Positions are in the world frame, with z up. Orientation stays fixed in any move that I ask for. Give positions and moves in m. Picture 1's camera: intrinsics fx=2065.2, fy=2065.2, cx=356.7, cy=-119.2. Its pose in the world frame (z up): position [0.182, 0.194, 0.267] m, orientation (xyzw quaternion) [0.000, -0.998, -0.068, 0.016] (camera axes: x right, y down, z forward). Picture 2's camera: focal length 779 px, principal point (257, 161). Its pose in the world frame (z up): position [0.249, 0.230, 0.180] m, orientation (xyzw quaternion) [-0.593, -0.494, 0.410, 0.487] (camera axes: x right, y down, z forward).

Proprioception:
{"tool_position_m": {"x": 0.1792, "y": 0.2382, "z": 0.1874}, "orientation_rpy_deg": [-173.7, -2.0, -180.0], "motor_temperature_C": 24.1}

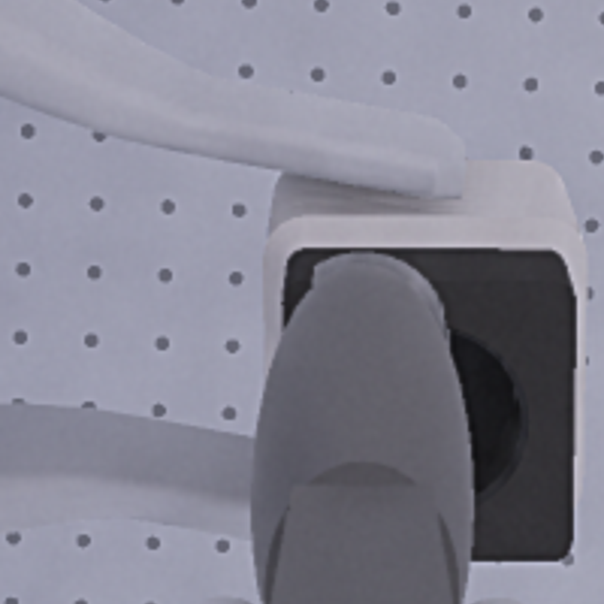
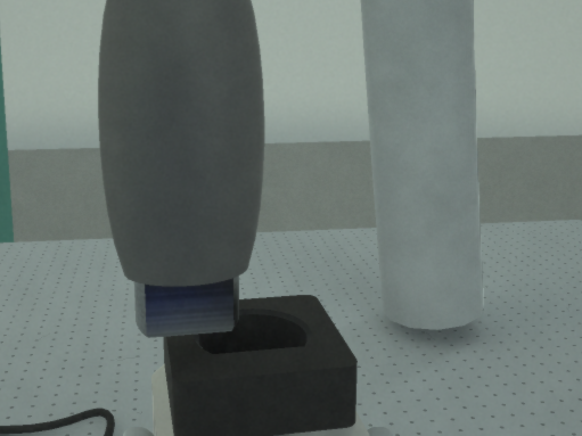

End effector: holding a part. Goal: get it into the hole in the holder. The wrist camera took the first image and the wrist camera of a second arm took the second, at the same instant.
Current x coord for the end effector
0.1792 m
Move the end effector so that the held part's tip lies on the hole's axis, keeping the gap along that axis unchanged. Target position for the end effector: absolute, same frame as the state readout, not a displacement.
{"x": 0.1752, "y": 0.2452, "z": 0.1876}
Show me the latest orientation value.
[-173.7, -2.0, -180.0]
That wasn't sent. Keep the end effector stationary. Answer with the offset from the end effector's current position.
{"x": 0.0000, "y": 0.0000, "z": 0.0000}
